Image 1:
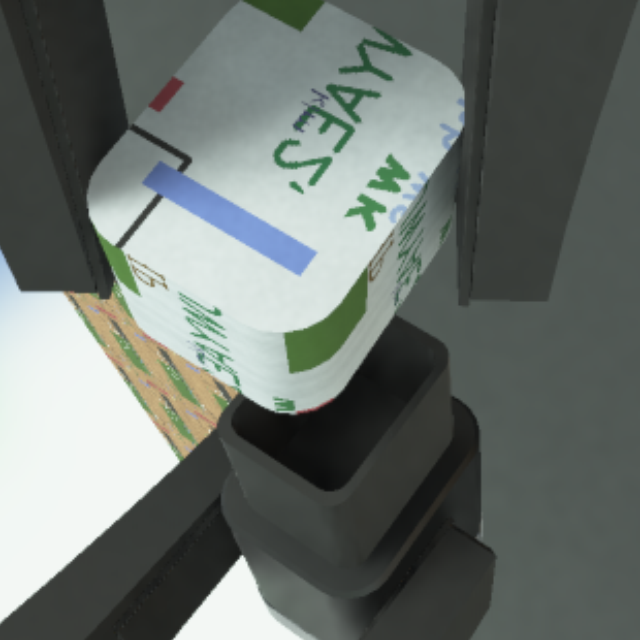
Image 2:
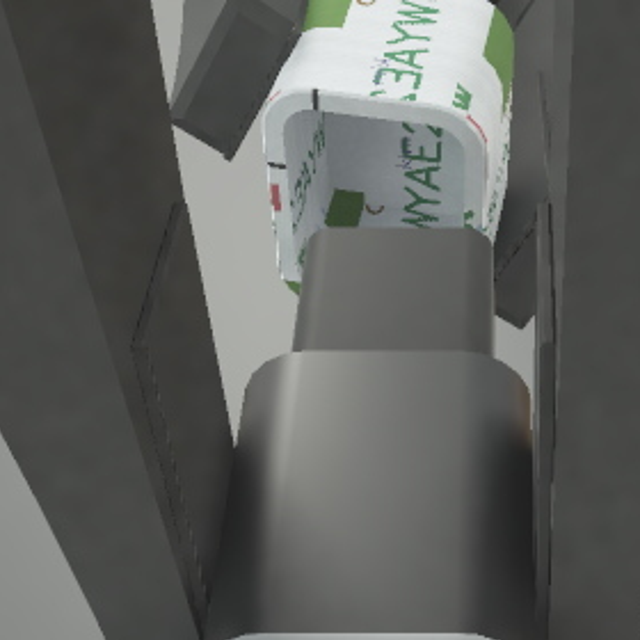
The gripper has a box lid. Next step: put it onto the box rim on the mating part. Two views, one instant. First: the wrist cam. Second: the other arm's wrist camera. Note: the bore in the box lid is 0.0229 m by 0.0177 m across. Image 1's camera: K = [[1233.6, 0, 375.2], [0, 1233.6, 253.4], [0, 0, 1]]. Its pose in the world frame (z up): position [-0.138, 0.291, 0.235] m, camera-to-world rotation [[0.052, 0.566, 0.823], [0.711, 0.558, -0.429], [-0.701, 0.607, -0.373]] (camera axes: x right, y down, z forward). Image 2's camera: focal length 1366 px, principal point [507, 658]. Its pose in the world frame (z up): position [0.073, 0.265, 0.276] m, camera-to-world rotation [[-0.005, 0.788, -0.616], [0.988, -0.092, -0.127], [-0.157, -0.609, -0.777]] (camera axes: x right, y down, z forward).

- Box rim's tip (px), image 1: [334, 390]
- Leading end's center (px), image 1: [293, 253]
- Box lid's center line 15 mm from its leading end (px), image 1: [283, 170]
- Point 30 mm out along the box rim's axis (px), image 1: [296, 222]
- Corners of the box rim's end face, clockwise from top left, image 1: [333, 278], [458, 350], [335, 515], [207, 430]
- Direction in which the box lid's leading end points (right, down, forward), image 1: [-0.01, 0.44, 0.90]
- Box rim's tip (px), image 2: [405, 326]
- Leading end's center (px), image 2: [376, 217]
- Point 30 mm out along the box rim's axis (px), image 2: [418, 134]
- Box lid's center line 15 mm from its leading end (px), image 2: [404, 124]
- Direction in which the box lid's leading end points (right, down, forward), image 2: [-0.14, 0.83, -0.54]
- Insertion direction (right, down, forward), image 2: [0.00, 0.81, -0.59]
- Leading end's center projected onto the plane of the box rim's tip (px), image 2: [365, 346]
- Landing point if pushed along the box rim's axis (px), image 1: [317, 354]
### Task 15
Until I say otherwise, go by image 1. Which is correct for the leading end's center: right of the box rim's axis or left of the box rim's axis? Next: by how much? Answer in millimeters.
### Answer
Left, 1 mm
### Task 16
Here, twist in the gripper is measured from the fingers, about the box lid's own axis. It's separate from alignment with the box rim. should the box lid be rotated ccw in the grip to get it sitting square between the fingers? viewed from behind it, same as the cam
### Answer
yes
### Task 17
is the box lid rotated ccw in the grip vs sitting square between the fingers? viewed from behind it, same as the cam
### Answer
no
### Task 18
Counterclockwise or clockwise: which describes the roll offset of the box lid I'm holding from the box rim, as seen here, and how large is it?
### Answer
Counterclockwise, 3°.
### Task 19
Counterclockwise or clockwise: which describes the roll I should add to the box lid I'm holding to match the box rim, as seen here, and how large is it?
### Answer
Clockwise, 3°.
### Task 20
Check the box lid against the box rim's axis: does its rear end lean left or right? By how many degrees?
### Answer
Right, 3°
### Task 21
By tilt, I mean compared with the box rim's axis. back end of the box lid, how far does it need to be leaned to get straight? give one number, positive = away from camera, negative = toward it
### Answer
+8°
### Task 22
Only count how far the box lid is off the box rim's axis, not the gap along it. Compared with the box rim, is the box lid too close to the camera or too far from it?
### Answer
Too far
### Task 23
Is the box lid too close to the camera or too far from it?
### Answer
Too far
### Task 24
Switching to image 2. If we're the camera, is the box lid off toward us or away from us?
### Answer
away from us
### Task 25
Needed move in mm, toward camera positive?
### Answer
3 mm
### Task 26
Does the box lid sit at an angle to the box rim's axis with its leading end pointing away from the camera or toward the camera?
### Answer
Away
